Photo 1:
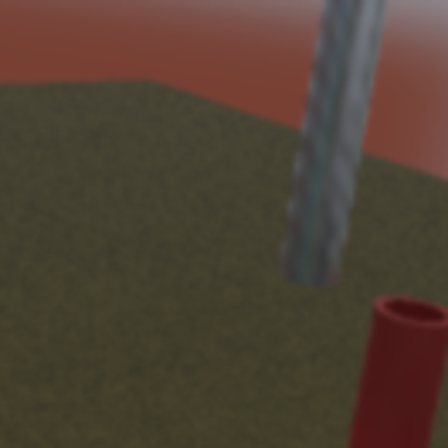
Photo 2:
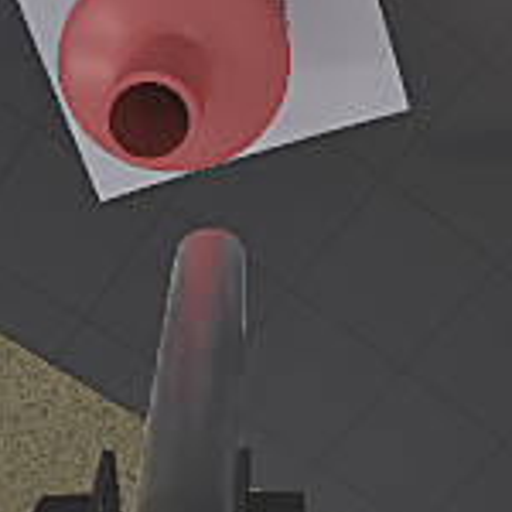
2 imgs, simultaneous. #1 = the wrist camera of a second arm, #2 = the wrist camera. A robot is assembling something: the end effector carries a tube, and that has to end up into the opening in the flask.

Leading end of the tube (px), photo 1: (307, 275)
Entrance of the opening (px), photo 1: (415, 310)
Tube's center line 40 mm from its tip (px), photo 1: (346, 53)
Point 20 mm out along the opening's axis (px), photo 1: (435, 206)
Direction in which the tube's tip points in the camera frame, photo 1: [-0.16, 0.95, 0.28]
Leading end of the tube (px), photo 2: (210, 260)
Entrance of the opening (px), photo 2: (148, 120)
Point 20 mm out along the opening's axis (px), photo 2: (132, 159)
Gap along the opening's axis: 5.7 mm
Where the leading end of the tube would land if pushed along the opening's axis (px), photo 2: (212, 246)
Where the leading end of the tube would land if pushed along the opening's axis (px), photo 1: (302, 306)

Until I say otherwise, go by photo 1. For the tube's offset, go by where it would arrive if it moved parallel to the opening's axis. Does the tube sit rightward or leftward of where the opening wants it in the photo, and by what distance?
Leftward, 20.2 mm

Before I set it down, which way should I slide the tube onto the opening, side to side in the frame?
Right

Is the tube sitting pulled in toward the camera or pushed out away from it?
Pulled in toward the camera, 9.6 mm.

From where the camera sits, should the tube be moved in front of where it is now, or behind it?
behind

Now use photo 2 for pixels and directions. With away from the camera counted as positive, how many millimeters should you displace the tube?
-17.5 mm

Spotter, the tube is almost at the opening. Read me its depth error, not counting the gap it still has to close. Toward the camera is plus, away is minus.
-17.5 mm

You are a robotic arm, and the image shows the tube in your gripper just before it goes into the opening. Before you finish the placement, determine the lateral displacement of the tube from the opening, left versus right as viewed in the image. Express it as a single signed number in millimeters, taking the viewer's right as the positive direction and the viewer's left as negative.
+13.9 mm
